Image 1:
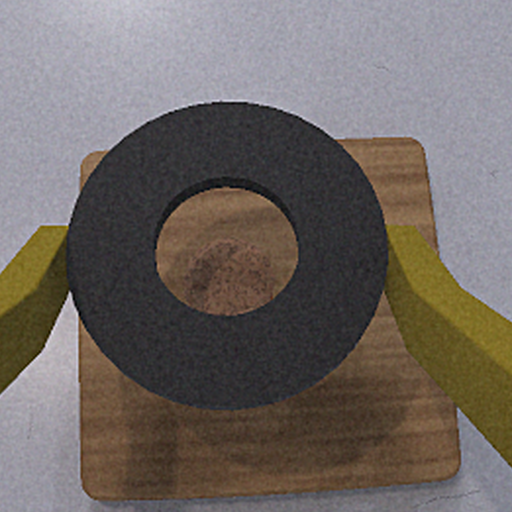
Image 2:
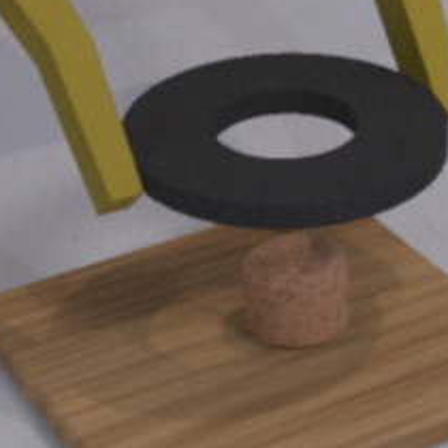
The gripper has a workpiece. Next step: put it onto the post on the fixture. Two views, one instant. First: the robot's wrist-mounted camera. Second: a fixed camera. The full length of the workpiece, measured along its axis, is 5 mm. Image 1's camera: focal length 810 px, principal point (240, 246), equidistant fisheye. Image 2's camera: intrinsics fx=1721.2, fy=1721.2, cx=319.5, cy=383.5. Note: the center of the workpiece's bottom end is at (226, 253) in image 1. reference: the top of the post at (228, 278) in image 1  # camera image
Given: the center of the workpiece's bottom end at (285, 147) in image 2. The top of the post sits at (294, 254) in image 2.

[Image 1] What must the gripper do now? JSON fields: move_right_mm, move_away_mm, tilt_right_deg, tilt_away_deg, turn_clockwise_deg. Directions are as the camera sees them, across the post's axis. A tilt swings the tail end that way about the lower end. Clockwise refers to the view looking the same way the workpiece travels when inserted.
{"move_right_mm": 0.0, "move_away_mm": 1.1, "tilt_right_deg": 1, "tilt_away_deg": -2, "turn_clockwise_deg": 0}
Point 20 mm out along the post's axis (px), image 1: (227, 250)
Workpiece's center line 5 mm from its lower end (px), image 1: (226, 244)
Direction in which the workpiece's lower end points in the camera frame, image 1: [0.02, 0.33, 0.94]
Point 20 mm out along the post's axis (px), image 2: (288, 159)
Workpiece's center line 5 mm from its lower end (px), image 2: (285, 123)
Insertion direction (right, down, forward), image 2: [0.04, 0.82, 0.57]
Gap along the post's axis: 21.9 mm
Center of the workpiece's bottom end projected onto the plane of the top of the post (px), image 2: (291, 251)
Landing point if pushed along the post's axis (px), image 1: (228, 283)
